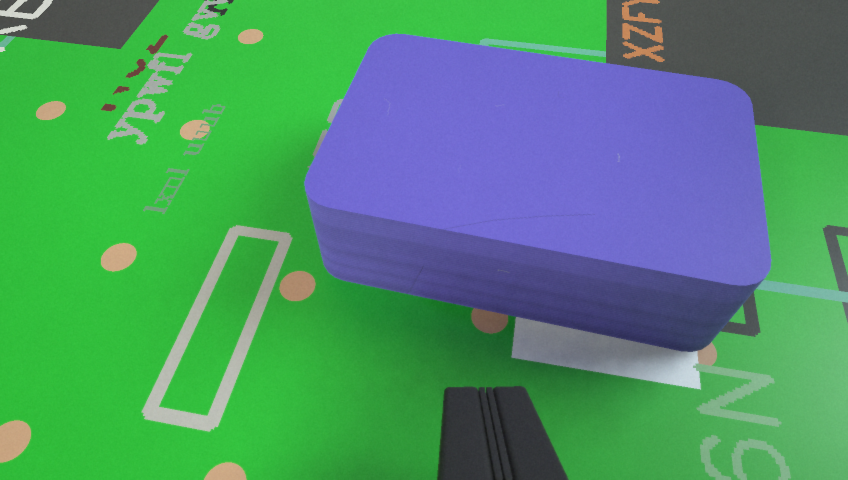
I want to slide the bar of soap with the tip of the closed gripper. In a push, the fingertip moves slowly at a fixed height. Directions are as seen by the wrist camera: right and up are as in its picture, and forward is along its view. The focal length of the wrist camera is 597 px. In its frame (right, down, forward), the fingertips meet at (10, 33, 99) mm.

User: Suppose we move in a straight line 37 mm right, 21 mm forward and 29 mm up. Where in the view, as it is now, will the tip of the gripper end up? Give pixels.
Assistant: (658, 259)

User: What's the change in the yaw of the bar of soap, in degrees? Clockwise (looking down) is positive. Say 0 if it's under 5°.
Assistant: -20
